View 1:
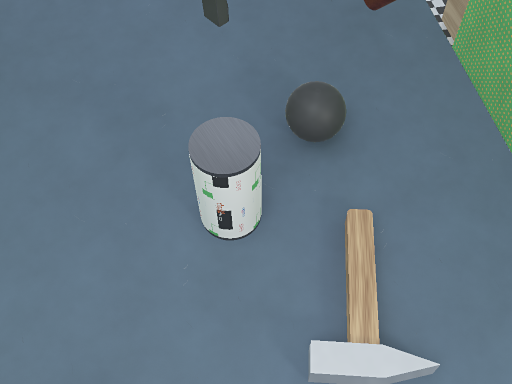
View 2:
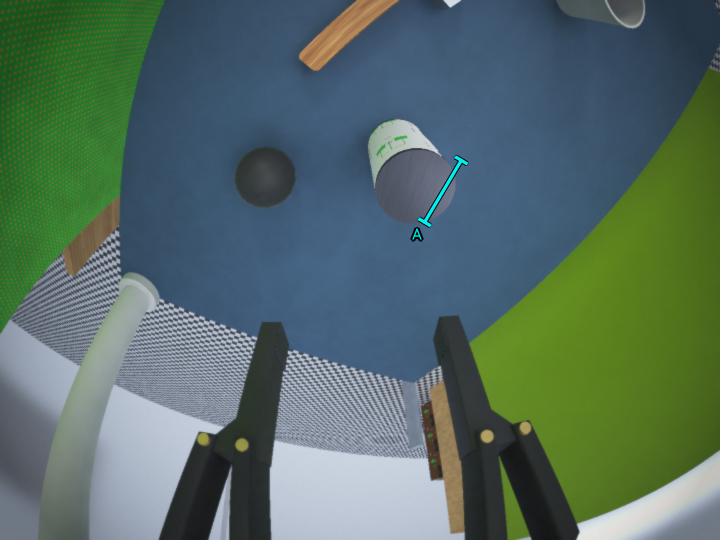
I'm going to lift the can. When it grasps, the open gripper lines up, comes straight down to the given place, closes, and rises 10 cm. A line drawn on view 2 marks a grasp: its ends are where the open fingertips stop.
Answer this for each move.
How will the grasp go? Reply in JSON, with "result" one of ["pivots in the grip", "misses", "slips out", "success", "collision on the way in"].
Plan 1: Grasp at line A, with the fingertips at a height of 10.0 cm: {"result": "slips out"}
